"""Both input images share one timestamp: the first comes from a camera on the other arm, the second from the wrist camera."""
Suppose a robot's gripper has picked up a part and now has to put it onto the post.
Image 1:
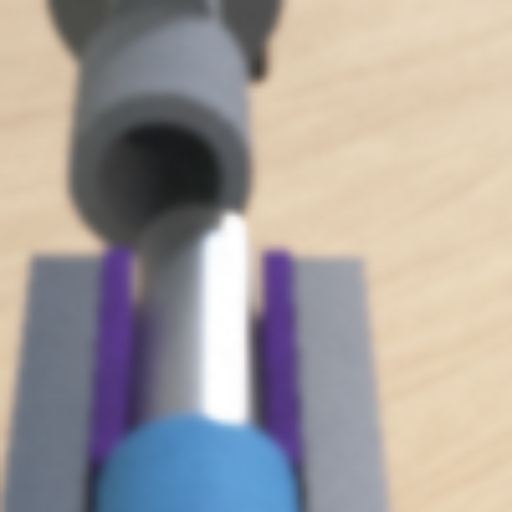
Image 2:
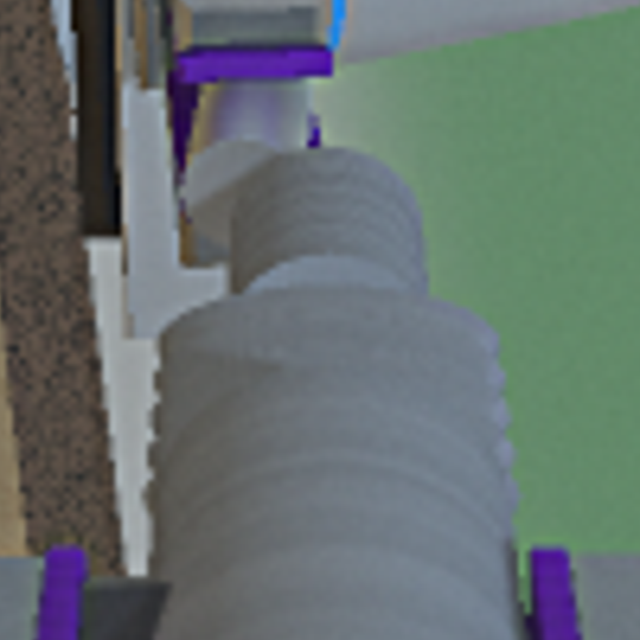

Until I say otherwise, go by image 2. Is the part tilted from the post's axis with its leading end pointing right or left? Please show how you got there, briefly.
Leading end at (326, 232)
30 mm back along its center line: (330, 454)
If it were straight, that would be at (304, 453)
The difference has a component of 25.8 px right
At about 16.45 px/mm, that's 25.8 / 16.45 = 1.6 mm
Its rear end leans asin(1.6 / 30) = 3° that way, so its leading end points left
Answer: Left
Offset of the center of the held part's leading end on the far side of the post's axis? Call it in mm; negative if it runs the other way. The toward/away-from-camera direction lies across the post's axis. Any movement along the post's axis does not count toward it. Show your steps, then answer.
Image 2: leading end at (326, 232), post at (240, 194)
Image 1: leading end at (159, 179), post at (195, 259)
Let g be the gap along the axis, d the offset away from image 2's camera, and s the offset to the right in image 2
s ≈ 6.3 mm
In image 2 it looks 1.6 mm out along the axis: 0.44 g + 0.9 d - 0.03 s = 1.6
In image 1 it looks -2.5 mm across the axis (right is positive): -0.99 d - 0.11 s = -2.5
Solving: g = 0.3 mm, d = 1.8 mm
Answer: 1.8
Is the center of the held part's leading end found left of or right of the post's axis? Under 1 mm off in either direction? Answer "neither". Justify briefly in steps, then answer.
Leading end at (326, 232), post at (240, 194)
Gap along the axis ≈ 0.5 mm
Pushed straight on, it lands at (327, 228)
Its miss has a component of 90.2 px right
Scale that way ≈ 14.23 px/mm
Offset = 90.2 / 14.23 = 6.3 mm
Answer: Right
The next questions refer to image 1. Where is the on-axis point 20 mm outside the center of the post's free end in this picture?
(194, 152)
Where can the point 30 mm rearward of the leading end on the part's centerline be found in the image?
(164, 20)
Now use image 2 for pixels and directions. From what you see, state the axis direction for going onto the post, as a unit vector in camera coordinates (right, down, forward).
[0.02, -0.47, 0.88]
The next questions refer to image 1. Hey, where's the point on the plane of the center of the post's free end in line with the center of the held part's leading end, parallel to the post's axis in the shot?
(159, 182)
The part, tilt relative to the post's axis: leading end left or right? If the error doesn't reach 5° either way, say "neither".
neither
